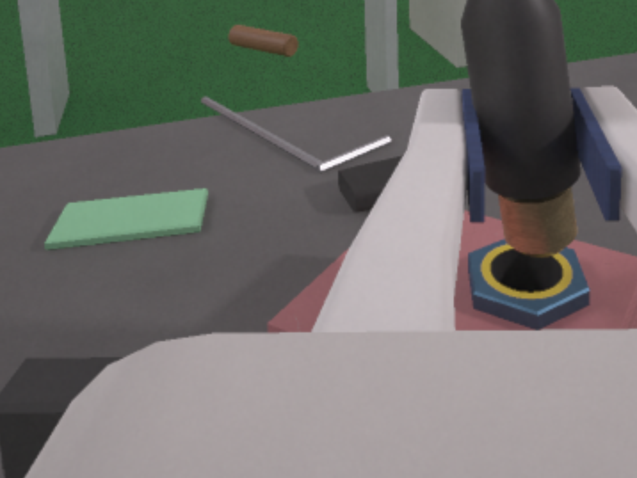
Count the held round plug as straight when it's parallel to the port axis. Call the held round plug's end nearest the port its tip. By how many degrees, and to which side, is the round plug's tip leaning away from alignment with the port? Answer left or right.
8 degrees, right
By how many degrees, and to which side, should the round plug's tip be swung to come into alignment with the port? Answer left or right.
8 degrees, left
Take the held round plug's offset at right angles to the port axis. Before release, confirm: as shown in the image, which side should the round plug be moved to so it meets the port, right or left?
Left
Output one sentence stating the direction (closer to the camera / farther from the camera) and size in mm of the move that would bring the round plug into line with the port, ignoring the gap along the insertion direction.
Move it 4.5 mm farther from the camera.
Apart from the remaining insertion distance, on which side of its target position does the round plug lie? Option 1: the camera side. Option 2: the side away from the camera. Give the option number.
1
